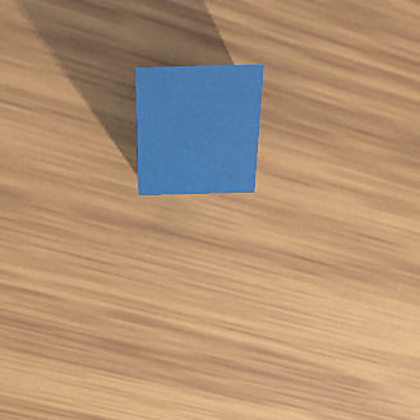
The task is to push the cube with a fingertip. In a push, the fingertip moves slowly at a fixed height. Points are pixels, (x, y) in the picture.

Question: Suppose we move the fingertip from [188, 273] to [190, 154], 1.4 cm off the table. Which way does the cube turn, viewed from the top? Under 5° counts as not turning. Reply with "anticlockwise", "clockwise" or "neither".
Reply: neither
